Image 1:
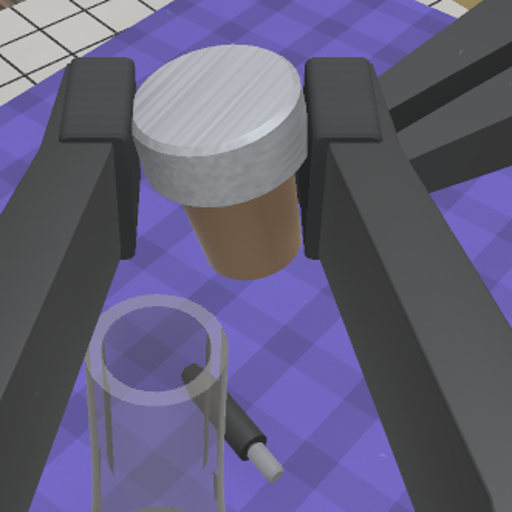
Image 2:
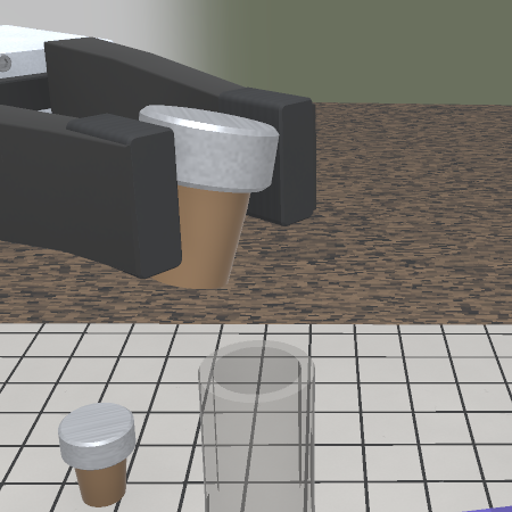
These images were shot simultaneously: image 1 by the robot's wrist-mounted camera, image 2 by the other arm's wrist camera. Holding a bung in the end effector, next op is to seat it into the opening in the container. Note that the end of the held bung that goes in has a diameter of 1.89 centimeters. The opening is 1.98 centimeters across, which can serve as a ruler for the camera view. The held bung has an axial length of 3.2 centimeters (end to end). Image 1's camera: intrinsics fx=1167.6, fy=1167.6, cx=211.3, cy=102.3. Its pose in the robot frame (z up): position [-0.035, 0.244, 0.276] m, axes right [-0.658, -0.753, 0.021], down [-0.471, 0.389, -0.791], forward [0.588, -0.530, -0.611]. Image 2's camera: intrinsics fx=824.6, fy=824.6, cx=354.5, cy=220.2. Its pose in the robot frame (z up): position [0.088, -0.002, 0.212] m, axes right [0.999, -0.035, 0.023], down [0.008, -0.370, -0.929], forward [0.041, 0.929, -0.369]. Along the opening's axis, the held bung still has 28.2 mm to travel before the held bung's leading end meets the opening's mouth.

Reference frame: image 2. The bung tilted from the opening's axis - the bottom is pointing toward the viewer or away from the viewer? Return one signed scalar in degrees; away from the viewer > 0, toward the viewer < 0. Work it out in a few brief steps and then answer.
If it were straight, the bung would be seen about 65° from end-on
It's seen about 73° from end-on
Its upper end leans 73 - 65 = 8° away from the viewer, so its bottom points toward the viewer
Answer: -8
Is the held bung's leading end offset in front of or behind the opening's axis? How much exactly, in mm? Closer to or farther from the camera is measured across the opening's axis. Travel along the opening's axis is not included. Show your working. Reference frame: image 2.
Image 2: bottom at x=187, y=276, opening at x=256, y=369
Image 1: bottom at x=253, y=244, opening at x=156, y=347
Let g be the gap along the axis, d the offset away from image 2's camera, and s the offset to the right in image 2
s ≈ -13.5 mm
In image 2 it looks 18.8 mm out along the axis: 0.85 g + 0.53 d + 0.02 s = 18.8
In image 1 it looks 16.2 mm out along the axis: 0.65 g - 0.55 d + 0.53 s = 16.2
Solving: g = 28.2 mm, d = -9.2 mm
Answer: In front, 9.2 mm
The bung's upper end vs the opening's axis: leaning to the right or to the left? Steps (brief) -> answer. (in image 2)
Bottom at x=187, y=276
30 mm back along its center line: x=210, y=126
If it were straight, that would be at x=179, y=129
The difference has a component of 30.2 px to the right
At about 5.42 px/mm, that's 30.2 / 5.42 = 5.6 mm
Its upper end leans asin(5.6 / 30) = 11° that way, so its bottom points to the left
Answer: Right
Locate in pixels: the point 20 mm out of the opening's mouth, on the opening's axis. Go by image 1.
x=155, y=269
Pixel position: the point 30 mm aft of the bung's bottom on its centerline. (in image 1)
x=214, y=102
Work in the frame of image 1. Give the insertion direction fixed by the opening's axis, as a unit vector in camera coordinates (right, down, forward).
[-0.02, 0.79, 0.61]
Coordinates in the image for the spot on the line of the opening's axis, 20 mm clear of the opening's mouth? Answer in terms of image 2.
x=254, y=289
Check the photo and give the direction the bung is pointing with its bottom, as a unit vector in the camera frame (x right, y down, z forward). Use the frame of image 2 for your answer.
[-0.18, 0.96, 0.19]
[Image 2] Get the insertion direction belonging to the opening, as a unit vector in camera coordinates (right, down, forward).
[-0.02, 0.93, 0.37]
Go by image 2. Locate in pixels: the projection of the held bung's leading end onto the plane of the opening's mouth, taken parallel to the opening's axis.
x=194, y=397
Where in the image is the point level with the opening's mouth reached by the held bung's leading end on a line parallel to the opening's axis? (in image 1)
x=246, y=357
